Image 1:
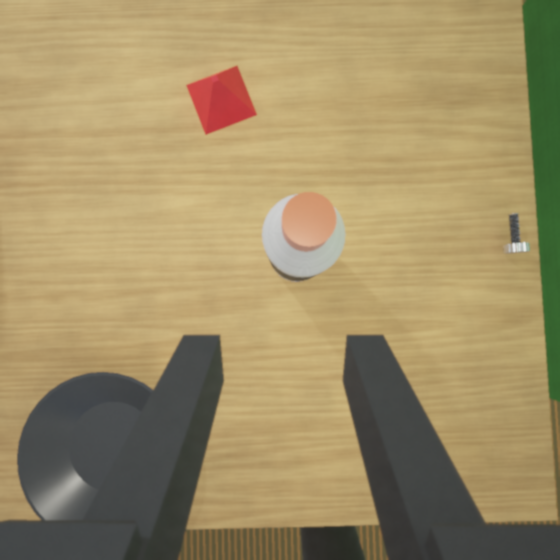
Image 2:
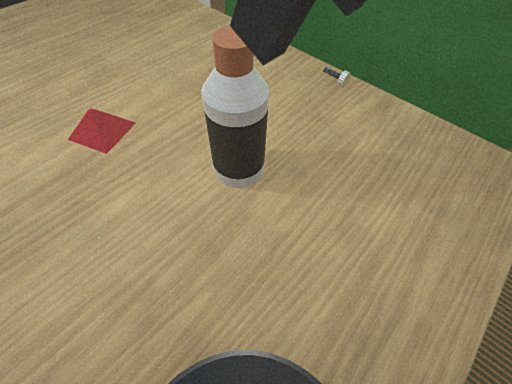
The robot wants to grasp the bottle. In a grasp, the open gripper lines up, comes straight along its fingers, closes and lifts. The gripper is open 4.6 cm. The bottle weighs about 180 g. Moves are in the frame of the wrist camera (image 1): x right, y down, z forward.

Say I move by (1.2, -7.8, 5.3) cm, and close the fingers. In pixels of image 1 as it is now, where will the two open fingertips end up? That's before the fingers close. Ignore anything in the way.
(262, 191) and (346, 191)

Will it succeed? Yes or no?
Yes

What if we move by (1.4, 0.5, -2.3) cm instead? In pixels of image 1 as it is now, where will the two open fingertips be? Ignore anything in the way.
(252, 393) and (403, 393)

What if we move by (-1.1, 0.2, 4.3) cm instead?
(217, 341) and (306, 341)

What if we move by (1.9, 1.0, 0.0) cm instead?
(271, 385) and (393, 386)

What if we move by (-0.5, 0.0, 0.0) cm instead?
(209, 358) and (331, 358)
